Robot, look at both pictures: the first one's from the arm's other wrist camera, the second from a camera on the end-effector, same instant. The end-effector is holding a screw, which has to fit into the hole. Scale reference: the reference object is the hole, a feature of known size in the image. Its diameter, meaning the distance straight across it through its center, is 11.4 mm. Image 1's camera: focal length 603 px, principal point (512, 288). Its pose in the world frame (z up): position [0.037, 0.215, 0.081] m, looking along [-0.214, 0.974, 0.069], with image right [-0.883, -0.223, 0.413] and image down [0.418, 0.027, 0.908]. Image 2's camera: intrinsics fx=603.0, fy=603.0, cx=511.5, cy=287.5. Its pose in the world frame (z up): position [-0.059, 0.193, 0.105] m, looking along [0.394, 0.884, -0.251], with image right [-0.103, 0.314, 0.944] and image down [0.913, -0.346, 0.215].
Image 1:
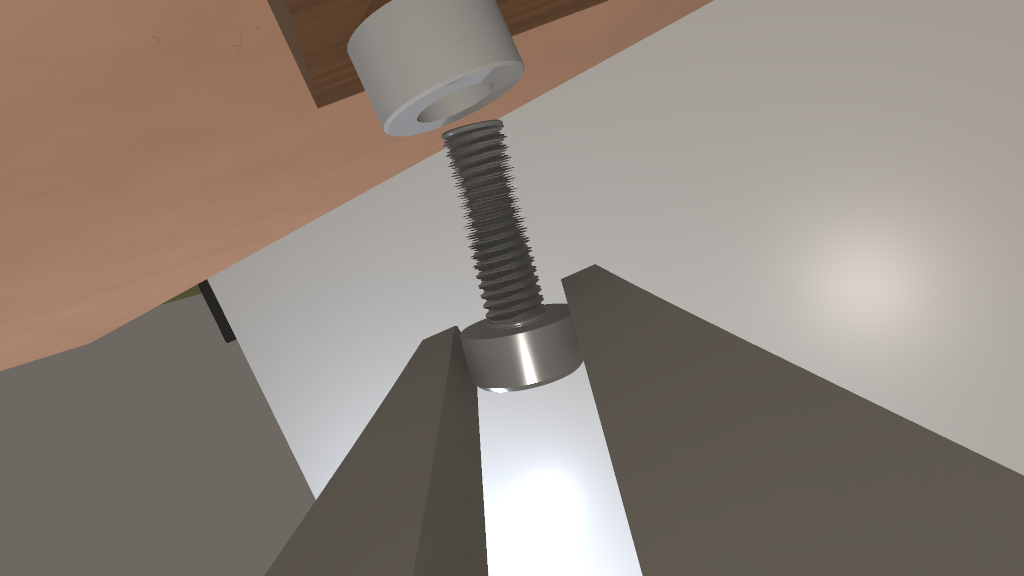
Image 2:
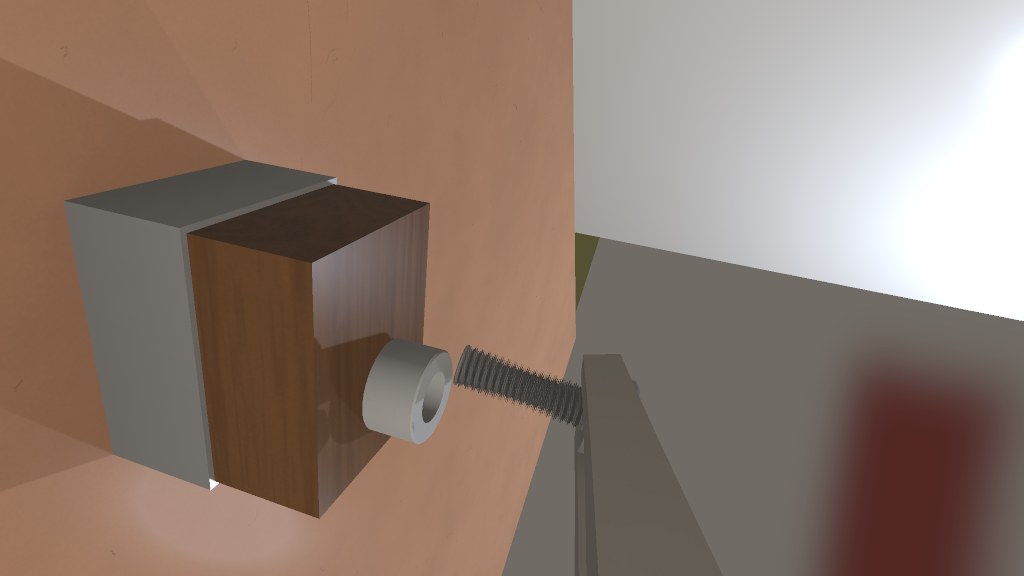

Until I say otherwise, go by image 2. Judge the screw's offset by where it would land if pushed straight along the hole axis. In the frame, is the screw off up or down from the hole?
up
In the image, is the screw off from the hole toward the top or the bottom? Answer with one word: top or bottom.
top
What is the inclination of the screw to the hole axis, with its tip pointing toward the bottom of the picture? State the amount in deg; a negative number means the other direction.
-4
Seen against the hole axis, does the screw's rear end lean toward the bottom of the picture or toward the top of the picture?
down
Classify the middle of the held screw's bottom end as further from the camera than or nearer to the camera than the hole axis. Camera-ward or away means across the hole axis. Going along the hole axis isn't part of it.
further
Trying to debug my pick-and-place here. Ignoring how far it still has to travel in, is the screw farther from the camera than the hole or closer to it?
Farther
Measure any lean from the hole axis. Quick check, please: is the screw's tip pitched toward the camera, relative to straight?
Yes
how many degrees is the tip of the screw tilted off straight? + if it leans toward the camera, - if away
+11°
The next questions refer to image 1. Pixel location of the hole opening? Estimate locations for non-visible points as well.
(455, 103)
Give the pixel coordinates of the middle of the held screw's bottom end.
(471, 127)
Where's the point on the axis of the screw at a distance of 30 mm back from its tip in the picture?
(516, 315)
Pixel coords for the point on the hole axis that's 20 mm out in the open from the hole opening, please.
(517, 239)
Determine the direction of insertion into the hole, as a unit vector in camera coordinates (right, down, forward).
[-0.41, -0.91, -0.07]
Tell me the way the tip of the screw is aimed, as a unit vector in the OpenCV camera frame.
[-0.23, -0.96, -0.15]
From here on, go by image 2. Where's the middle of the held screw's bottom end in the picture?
(460, 364)
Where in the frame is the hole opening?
(433, 397)
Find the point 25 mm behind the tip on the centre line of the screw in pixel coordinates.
(564, 401)
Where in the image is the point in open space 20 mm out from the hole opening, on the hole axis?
(521, 422)
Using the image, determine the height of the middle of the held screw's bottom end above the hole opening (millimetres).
1.7 mm
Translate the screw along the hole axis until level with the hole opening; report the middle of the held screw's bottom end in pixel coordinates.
(453, 362)
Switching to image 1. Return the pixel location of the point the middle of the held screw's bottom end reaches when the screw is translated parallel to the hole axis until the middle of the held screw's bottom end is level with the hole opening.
(467, 117)
